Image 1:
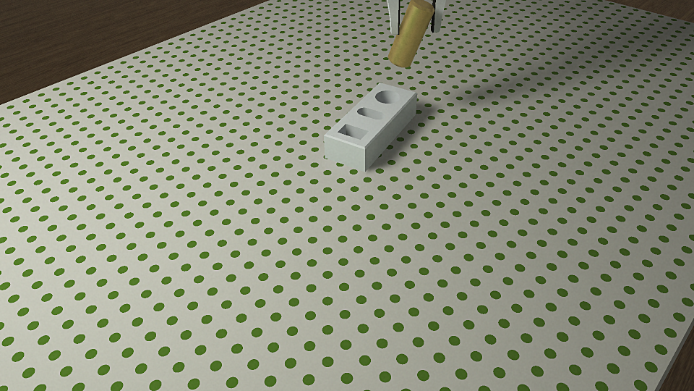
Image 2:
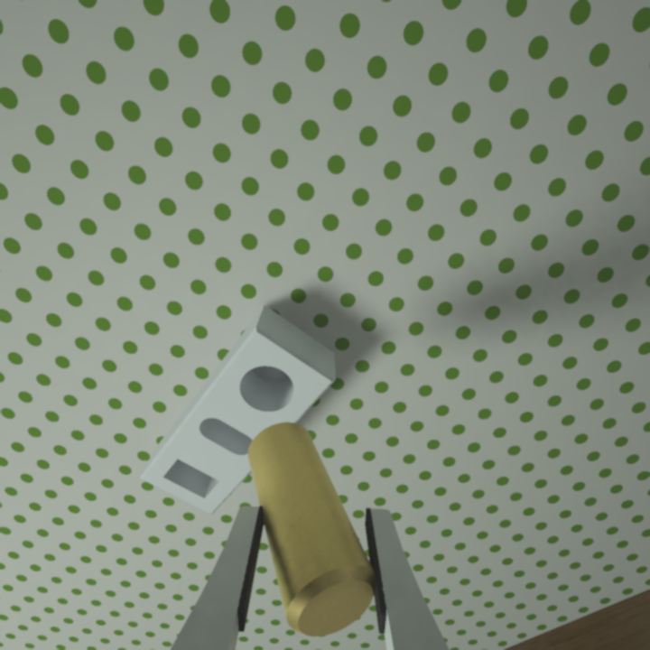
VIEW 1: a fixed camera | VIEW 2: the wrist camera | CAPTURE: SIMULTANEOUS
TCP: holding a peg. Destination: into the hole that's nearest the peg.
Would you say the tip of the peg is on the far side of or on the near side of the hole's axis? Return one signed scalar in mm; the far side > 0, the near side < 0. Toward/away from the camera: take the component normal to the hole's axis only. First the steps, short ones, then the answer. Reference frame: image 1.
Image 1: tip at (398, 62), hole at (387, 96)
Image 2: tip at (278, 444), hole at (266, 389)
Let g be the gap along the axis, d the offset away from image 1's camera, and s the offset to the right in image 1
s ≈ 8.6 mm
In image 1 it looks 30.7 mm out along the axis: 0.86 g + 0.52 d - 0.01 s = 30.7
In image 2 it looks 17.6 mm out along the axis: 0.56 g - 0.82 d - 0.04 s = 17.6
Solving: g = 34.7 mm, d = 1.8 mm
Answer: 1.8
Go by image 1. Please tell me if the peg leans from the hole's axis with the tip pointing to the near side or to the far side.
Near side
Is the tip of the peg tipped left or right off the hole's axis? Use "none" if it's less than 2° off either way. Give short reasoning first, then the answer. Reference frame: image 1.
Tip at (398, 62)
50 mm back along its center line: (420, 9)
If it were straight, that would be at (401, 7)
The difference has a component of 19.7 px right
At about 1.2 px/mm, that's 19.7 / 1.2 = 16.4 mm
Its back end leans asin(16.4 / 50) = 19° that way, so its tip points left
Answer: Left
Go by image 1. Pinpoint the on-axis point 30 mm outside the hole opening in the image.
(388, 68)
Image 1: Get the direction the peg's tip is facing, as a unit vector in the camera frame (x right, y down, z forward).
[-0.31, 0.72, 0.61]
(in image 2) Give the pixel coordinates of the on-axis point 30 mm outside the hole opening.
(255, 436)
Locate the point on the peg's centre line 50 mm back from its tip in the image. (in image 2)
(328, 584)
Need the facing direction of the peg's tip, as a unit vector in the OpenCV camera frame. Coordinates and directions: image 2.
[-0.33, -0.40, 0.85]
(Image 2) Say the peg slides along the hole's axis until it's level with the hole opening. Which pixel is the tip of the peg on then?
(287, 389)
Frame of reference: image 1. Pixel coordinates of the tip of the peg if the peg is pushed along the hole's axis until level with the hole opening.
(396, 96)
